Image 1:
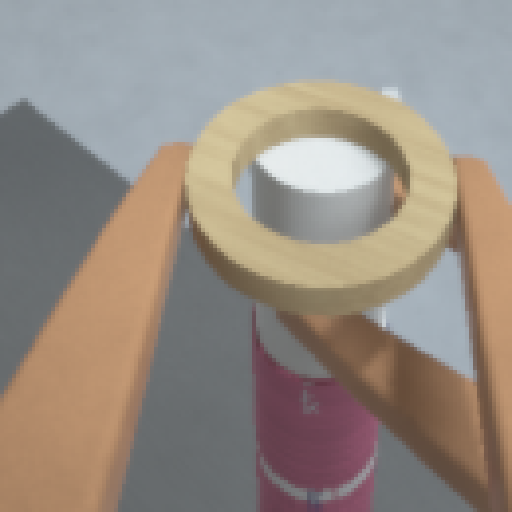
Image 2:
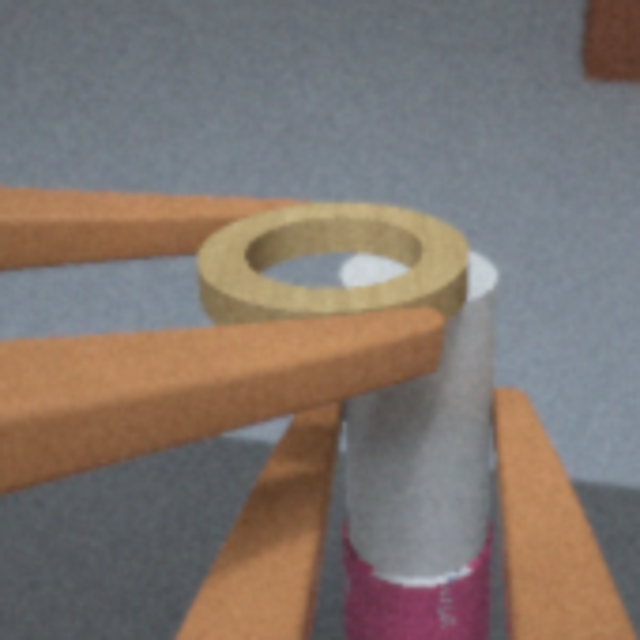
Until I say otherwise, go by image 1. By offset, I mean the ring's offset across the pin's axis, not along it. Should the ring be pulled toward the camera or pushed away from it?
pushed
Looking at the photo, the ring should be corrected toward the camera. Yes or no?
No
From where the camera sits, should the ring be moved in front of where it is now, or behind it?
behind
